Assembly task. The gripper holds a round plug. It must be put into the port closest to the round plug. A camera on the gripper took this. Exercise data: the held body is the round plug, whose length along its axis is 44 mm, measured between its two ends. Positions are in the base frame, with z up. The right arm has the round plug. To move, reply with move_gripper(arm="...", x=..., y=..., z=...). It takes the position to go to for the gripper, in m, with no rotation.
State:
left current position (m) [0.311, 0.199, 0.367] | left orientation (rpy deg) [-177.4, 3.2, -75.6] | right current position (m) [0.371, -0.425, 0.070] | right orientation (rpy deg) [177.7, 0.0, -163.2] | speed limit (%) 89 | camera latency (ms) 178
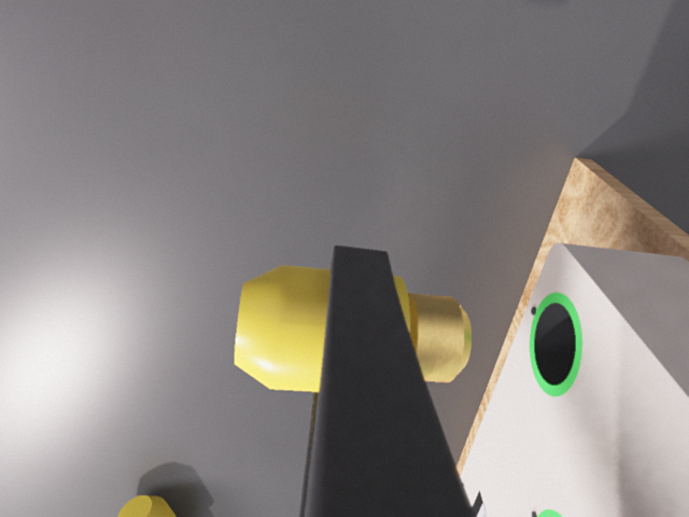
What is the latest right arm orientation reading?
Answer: [177.7, 0.0, -163.2]
